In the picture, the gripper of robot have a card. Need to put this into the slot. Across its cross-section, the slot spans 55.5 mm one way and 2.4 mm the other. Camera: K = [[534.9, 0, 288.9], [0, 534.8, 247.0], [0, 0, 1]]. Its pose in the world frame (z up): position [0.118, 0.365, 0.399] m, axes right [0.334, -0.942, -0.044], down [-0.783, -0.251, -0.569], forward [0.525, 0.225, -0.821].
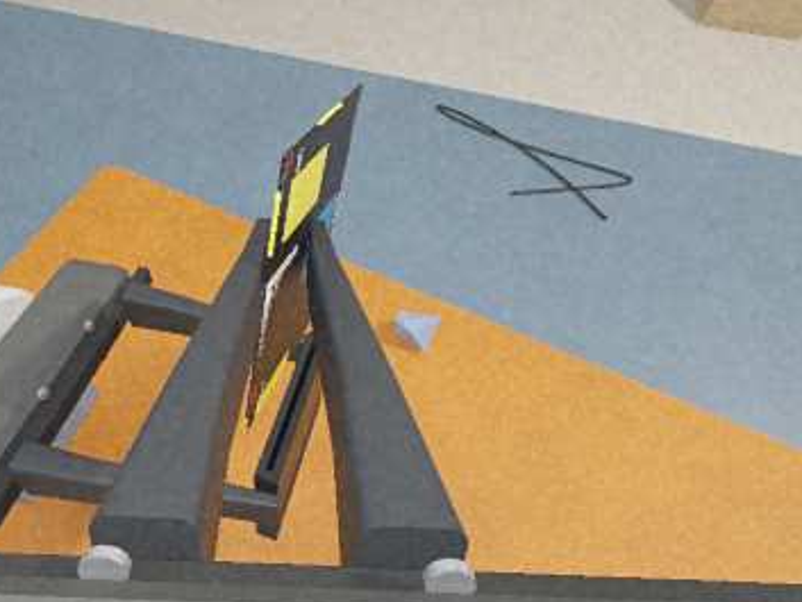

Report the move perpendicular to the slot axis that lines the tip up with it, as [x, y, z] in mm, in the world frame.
[6.2, -3.3, -1.3]
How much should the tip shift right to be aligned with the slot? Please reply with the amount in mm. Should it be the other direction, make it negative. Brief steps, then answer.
Tip at (281, 370), slot at (295, 397)
Gap along the axis ≈ 24.8 mm
Pushed straight in, it lands at (280, 409)
Its miss has a component of 14.2 px left
Scale that way ≈ 2.82 px/mm
Offset = 14.2 / 2.82 = 5.0 mm
Final answer: 5.0
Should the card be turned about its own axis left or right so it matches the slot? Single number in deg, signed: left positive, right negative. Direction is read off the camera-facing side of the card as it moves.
-5
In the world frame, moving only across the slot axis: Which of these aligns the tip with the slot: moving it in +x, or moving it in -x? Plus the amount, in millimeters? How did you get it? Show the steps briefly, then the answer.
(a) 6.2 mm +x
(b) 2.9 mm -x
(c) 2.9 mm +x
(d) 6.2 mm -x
Move right ≈ 5.0 mm, along [0.29, -0.95, -0.06]
Move away from the camera ≈ 5.1 mm, along [0.93, 0.30, -0.20]
x: 5.0 × 0.29 + 5.1 × 0.93 = 6.2 mm
Final answer: a
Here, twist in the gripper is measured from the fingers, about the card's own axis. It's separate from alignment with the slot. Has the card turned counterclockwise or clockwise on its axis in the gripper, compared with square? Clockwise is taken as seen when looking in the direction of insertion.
Clockwise
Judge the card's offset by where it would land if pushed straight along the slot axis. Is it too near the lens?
Yes
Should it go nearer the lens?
No
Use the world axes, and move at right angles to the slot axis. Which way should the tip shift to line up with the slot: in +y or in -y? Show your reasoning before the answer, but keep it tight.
Move right ≈ 5.0 mm, along [0.29, -0.95, -0.06]
Move away from the camera ≈ 5.1 mm, along [0.93, 0.30, -0.20]
y: 5.0 × -0.95 + 5.1 × 0.3 = -3.2 mm
Final answer: -y
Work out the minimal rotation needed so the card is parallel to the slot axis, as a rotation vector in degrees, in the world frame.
[-3, -10, 1]
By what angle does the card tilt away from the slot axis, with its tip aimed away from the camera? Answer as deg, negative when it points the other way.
-9
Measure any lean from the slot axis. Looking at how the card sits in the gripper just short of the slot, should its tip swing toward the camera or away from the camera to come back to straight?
Its tip should swing 9° away from the camera.
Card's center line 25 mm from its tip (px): (292, 312)
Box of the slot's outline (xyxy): [265, 337, 319, 471]
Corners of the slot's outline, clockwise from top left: (314, 337), (319, 338), (272, 471), (265, 469)
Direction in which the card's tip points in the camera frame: [-0.14, 0.81, 0.57]
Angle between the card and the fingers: 80 deg
